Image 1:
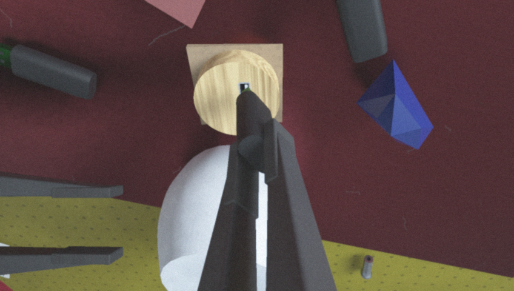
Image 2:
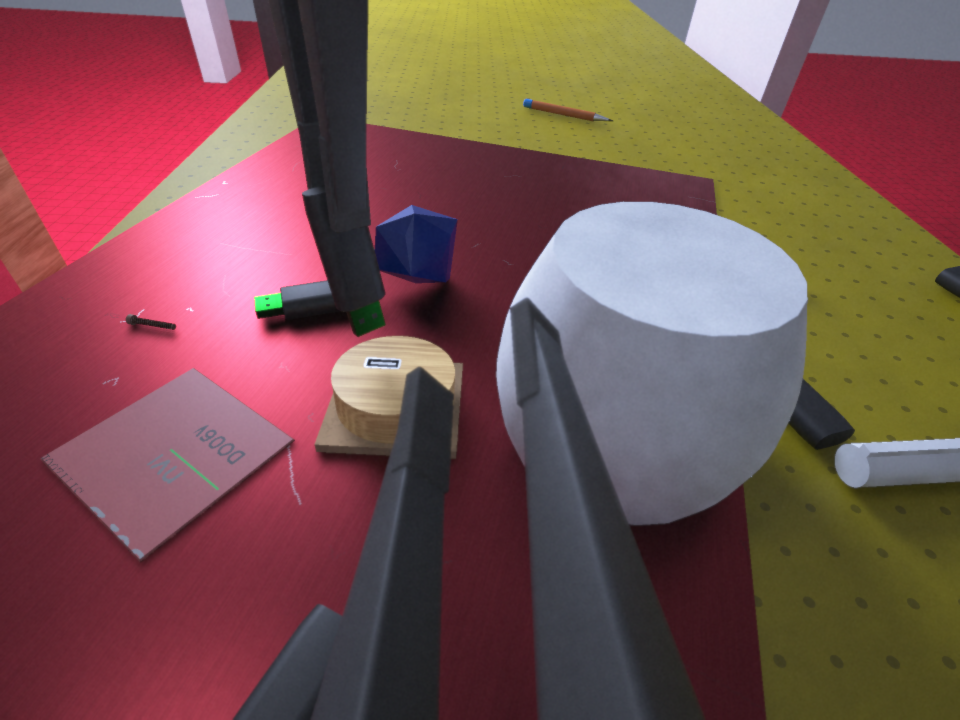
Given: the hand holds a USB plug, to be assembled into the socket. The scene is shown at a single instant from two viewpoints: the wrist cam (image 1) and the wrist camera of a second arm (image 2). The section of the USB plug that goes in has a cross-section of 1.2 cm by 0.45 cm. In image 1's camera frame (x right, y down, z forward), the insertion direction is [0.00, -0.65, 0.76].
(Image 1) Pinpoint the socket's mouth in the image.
(245, 93)
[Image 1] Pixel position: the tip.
(252, 98)
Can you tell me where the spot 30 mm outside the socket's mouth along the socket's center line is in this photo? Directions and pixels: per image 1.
(242, 128)
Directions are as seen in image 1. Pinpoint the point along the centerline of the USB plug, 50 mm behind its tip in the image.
(259, 150)
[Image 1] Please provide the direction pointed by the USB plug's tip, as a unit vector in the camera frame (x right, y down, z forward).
[-0.07, -0.50, 0.86]
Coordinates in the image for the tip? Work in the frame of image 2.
(369, 329)
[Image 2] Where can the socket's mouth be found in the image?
(382, 363)
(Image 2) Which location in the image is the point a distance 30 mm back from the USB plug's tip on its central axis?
(348, 255)
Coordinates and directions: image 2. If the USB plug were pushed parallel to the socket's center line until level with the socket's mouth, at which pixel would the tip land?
(372, 355)
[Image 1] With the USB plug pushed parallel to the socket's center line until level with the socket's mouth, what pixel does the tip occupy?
(252, 85)
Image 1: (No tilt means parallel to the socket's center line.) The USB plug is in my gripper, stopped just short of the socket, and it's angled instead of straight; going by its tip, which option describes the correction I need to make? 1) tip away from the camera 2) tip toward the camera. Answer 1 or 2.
2
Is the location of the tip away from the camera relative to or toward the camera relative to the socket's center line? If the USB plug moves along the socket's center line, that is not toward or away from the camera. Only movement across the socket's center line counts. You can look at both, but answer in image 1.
toward
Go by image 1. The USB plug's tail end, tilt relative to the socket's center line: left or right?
right
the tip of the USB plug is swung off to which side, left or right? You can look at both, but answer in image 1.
left
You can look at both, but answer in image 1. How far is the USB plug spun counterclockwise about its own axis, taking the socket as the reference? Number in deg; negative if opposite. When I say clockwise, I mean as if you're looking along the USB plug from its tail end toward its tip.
37
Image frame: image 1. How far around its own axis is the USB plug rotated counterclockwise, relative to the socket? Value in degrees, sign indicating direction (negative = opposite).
37
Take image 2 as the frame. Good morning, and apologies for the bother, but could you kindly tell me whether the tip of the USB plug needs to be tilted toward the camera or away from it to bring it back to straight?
Away
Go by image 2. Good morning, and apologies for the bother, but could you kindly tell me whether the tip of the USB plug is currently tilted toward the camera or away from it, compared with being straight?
Toward
